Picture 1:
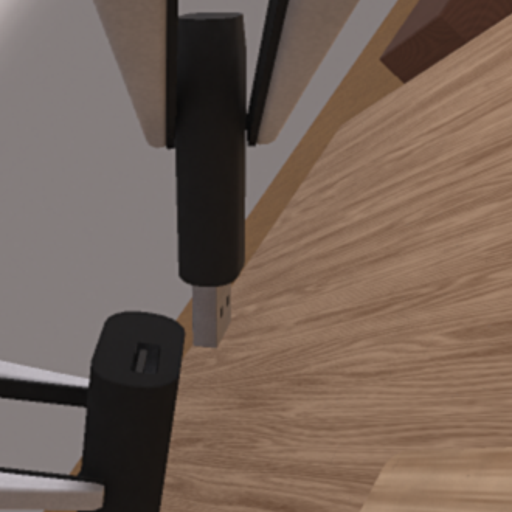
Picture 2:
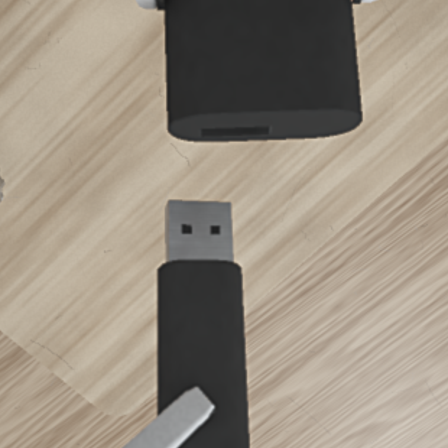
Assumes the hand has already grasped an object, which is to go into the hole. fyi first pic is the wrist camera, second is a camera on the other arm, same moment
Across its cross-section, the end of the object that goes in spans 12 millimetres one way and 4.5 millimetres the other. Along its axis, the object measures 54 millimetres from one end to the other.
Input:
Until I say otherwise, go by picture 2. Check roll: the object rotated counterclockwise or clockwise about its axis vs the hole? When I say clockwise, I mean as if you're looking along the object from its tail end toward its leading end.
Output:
clockwise
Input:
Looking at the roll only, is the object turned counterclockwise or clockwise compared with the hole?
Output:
clockwise
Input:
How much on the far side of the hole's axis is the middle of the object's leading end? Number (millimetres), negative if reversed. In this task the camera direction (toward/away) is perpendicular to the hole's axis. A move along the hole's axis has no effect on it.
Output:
11.6
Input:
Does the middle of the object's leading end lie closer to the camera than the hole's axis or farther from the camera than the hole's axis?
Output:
farther
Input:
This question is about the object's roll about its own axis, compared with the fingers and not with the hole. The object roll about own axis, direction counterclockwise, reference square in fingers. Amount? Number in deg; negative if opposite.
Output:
-18
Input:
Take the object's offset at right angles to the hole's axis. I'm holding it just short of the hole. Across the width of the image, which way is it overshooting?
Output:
To the left.
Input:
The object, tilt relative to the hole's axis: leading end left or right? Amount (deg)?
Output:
0°
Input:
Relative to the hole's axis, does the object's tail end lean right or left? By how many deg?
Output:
0°
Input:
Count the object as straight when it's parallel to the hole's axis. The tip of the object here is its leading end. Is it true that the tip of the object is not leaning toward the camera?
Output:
Yes
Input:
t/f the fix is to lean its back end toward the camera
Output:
false
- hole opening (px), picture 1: (146, 357)
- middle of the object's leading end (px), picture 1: (212, 333)
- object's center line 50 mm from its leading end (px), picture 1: (210, 42)
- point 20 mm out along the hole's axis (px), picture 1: (158, 262)
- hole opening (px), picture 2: (235, 131)
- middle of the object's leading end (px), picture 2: (198, 204)
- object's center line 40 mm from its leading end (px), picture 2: (203, 430)
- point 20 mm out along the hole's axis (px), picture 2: (240, 244)
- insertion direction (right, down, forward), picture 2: [-0.04, -0.97, 0.25]
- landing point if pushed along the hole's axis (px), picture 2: (196, 150)
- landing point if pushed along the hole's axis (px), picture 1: (204, 383)
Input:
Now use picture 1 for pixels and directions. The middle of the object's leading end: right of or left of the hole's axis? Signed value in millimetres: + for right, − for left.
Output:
11.7
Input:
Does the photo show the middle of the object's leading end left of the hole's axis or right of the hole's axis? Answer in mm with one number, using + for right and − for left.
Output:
11.7
